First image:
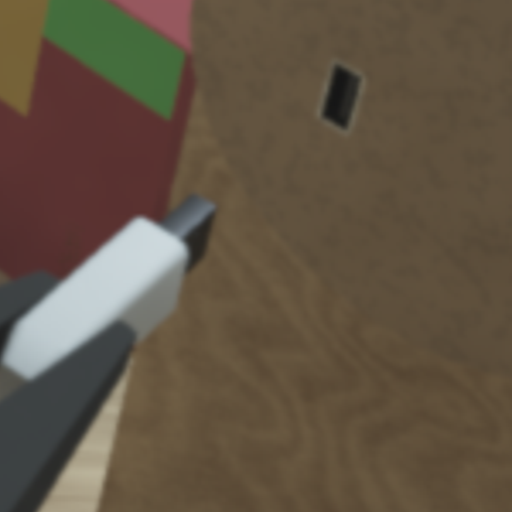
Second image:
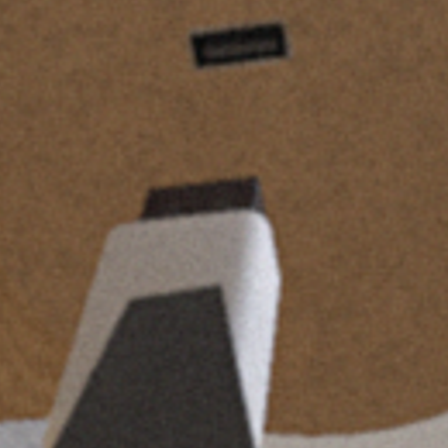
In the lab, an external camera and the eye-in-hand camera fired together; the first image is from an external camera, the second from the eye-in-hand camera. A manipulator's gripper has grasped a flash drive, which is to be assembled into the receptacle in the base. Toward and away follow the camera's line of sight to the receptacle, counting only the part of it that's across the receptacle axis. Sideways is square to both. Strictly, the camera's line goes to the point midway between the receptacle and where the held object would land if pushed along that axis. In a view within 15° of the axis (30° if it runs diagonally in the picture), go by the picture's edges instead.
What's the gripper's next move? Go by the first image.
It's lined up and straight, so guide it straight in.
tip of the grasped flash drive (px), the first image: (199, 224)
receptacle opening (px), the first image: (341, 97)
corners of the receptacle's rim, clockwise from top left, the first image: (335, 61), (362, 77), (347, 132), (320, 116)
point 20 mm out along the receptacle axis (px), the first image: (274, 156)
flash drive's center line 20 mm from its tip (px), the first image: (126, 290)
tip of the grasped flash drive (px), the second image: (206, 199)
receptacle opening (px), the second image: (238, 45)
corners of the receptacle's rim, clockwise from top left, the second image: (188, 33), (283, 21), (289, 57), (195, 69)
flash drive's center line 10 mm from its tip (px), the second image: (196, 248)
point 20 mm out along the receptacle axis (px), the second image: (225, 109)
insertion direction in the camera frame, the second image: [0.08, -0.55, 0.83]
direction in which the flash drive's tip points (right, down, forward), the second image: [0.08, -0.55, 0.83]
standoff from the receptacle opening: 41.7 mm
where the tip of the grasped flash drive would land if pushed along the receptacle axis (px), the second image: (238, 47)
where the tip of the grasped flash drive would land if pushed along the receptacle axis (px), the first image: (342, 98)
